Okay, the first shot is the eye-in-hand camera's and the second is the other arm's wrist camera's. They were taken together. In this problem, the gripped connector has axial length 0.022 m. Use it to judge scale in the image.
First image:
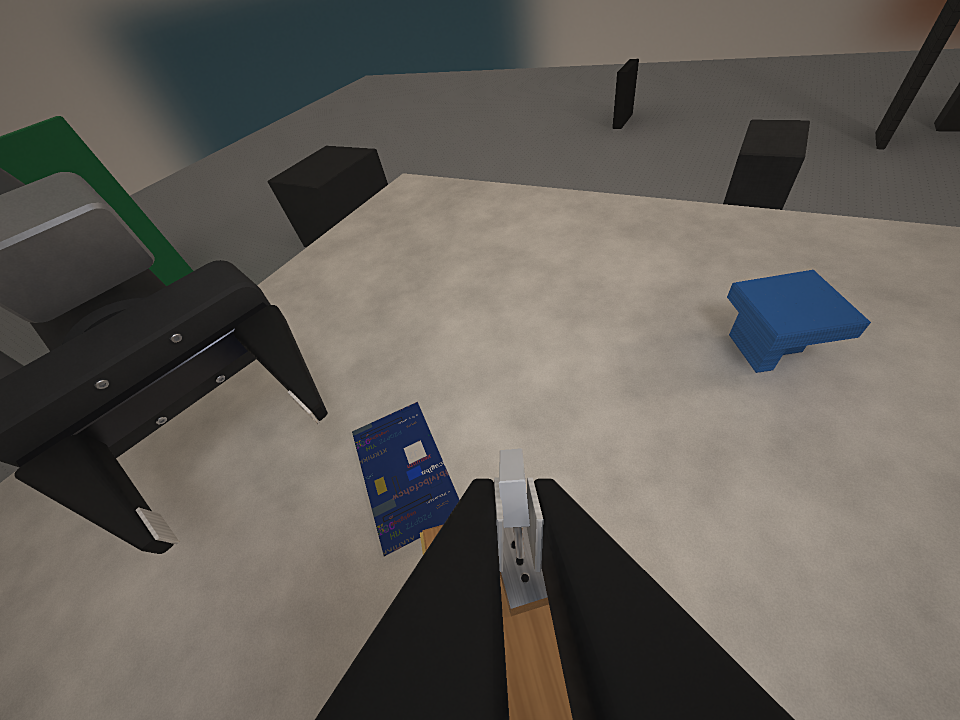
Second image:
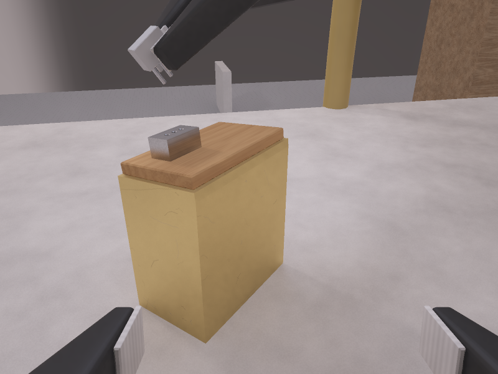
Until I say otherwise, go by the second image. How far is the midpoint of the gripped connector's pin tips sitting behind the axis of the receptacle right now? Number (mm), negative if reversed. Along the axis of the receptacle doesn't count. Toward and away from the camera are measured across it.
1
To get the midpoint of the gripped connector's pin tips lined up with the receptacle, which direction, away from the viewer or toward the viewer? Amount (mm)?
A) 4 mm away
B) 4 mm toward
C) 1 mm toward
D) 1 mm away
C
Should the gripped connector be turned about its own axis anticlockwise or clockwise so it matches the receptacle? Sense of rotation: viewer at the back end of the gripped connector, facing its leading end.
Anticlockwise
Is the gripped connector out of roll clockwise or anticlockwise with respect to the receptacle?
Clockwise
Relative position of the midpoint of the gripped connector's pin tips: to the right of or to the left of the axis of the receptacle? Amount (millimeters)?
Right, 3 mm
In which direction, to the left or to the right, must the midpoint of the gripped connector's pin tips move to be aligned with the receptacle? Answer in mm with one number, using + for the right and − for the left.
-3
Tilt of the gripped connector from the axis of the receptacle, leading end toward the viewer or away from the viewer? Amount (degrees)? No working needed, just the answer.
Away, 21.8°
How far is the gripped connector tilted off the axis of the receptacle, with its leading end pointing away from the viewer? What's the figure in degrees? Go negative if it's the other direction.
21.8
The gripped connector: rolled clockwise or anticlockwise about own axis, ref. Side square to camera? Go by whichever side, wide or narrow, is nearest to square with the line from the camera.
Anticlockwise
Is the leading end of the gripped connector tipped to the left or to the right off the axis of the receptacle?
Right
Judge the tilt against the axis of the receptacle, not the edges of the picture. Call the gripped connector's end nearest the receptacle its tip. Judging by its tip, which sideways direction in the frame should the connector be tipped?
Left
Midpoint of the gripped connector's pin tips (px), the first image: (519, 541)
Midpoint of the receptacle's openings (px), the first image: (519, 560)
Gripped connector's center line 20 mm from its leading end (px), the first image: (512, 471)
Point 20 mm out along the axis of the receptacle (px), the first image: (520, 538)
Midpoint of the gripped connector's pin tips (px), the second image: (171, 75)
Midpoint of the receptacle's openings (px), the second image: (173, 131)
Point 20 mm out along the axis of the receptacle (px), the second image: (167, 92)
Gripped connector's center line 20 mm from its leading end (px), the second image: (145, 41)
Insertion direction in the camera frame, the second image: [0.08, 0.91, 0.40]
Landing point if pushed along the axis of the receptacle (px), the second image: (180, 130)
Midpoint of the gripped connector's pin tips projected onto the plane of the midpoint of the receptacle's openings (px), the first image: (518, 572)
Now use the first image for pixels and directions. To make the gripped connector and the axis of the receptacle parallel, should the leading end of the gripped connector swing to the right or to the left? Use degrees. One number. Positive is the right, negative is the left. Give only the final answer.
-7.3
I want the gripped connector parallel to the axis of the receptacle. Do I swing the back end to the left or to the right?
Right
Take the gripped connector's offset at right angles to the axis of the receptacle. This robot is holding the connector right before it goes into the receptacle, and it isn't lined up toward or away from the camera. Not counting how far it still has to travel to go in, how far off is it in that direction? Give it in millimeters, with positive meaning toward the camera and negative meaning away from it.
+3 mm
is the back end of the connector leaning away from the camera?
yes
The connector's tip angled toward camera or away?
toward
